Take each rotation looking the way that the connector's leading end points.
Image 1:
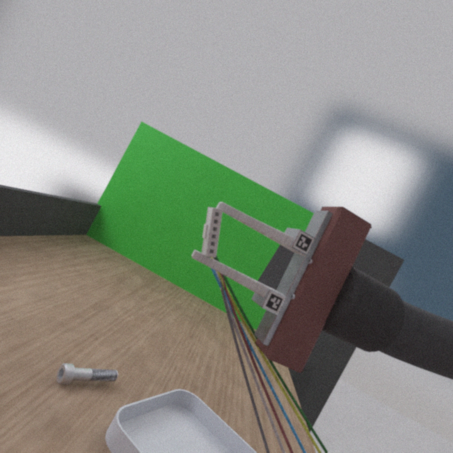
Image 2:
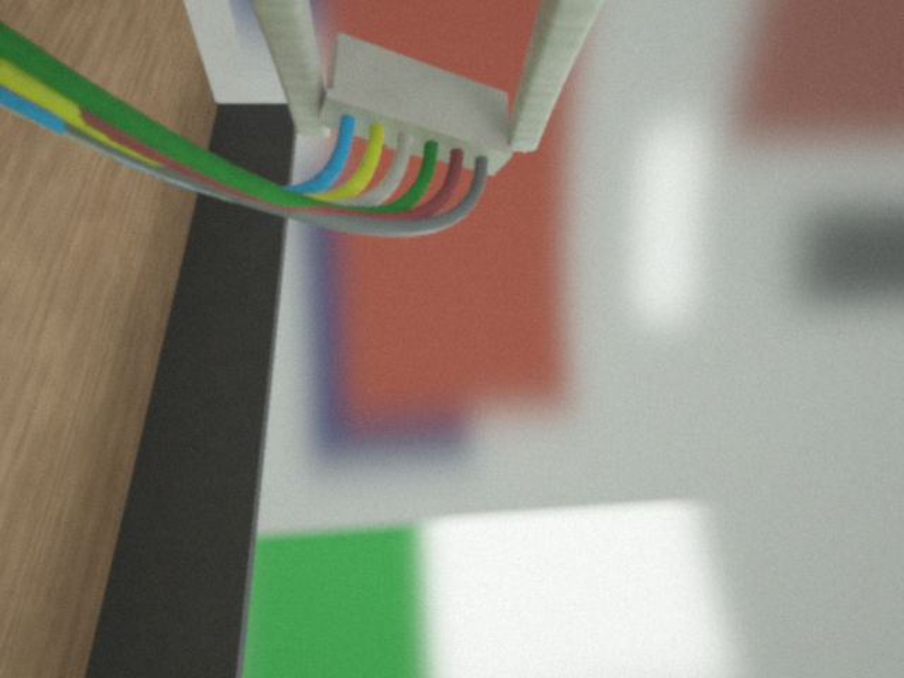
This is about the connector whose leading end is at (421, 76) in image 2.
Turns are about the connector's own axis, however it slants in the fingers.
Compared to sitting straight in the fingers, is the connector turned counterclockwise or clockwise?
clockwise

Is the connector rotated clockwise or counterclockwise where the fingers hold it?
clockwise

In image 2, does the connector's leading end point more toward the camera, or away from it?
away
